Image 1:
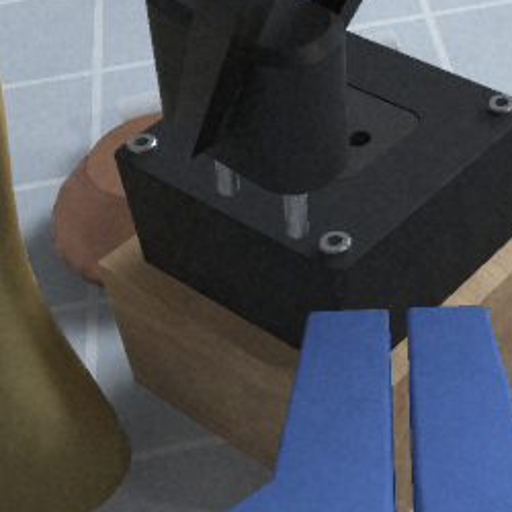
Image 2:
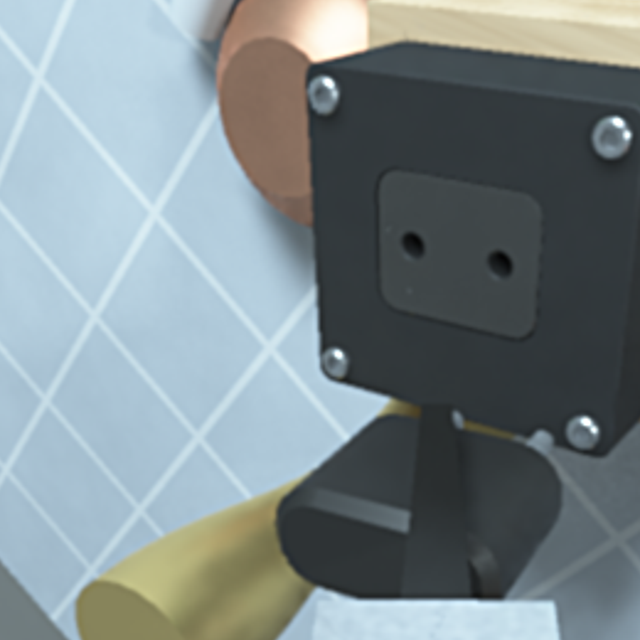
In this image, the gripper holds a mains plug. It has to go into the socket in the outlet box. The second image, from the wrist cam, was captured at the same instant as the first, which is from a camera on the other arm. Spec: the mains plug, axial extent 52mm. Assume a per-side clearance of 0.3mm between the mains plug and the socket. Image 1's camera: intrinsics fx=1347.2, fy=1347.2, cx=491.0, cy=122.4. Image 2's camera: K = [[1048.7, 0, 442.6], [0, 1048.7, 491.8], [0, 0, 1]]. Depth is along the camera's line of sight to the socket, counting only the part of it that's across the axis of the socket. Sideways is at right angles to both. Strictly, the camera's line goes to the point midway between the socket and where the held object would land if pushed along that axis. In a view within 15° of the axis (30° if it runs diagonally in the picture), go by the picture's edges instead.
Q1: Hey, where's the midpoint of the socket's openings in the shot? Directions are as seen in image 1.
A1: [326, 124]

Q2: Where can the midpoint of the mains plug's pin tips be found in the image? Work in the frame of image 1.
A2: [262, 210]

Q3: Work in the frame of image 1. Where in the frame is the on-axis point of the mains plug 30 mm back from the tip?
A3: [251, 94]

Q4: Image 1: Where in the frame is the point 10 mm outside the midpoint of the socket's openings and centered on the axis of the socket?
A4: [320, 87]

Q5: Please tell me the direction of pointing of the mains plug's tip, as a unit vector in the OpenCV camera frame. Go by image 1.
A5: [-0.04, 0.76, 0.65]

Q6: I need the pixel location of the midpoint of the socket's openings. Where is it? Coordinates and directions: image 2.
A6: [455, 255]

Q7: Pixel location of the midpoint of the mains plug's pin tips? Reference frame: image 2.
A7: [498, 430]

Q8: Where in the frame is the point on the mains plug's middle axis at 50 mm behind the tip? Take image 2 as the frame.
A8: [381, 560]

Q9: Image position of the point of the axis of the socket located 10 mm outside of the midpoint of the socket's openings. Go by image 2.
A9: [427, 271]

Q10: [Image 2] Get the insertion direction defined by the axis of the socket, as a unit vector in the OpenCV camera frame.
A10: [0.51, -0.45, 0.73]

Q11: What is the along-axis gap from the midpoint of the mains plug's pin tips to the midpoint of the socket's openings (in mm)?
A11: 3.9 mm

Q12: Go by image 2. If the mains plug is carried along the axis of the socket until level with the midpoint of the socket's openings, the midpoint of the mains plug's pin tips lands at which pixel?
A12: [507, 422]

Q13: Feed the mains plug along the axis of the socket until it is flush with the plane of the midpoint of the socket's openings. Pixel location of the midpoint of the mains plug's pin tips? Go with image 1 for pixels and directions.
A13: [265, 225]

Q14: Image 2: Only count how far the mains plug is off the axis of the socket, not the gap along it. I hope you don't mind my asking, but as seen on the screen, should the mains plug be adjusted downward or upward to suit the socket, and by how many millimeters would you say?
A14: Upward, 32.0 mm

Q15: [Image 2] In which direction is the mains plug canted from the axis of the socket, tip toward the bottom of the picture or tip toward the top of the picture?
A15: Up

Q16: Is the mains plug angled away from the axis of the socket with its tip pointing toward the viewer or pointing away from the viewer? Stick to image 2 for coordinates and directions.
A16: Away

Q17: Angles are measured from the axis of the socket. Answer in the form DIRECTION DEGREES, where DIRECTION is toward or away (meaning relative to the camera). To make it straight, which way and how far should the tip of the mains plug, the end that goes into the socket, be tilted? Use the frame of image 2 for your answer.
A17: toward 5

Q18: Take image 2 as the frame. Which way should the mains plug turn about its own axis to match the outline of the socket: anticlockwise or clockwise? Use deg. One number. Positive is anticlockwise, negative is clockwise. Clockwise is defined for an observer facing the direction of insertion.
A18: 0

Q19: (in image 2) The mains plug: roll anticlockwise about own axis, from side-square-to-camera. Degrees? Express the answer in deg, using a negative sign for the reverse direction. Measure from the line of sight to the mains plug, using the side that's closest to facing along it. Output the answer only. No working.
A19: +34

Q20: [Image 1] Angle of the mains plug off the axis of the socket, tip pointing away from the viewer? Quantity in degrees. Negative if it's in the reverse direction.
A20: +4
